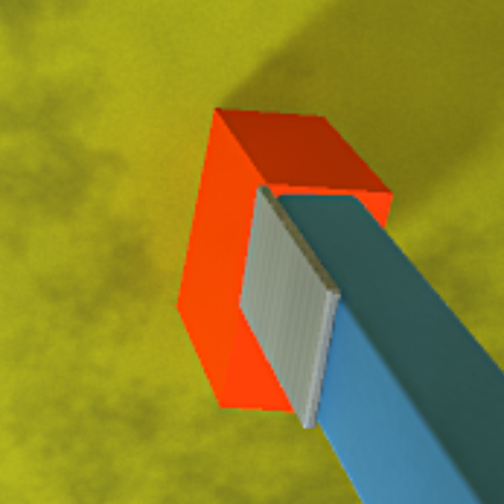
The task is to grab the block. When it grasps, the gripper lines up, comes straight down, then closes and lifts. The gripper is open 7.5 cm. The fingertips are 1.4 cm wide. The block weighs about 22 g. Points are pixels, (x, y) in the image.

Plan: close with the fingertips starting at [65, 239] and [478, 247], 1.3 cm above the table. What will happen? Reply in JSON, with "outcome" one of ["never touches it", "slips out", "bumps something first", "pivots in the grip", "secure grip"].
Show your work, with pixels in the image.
Way in: clear.
The fingers overlap it by 1.5 cm from their tips.
Width at the pads: 2.1 cm
Once gripped, the pads press on it head-on.
Weight: about 22 g
Center of mass: [273, 256], 0.2 cm horizontally from the middle of where it's gripped
The pads can hold that.
Answer: {"outcome": "secure grip"}
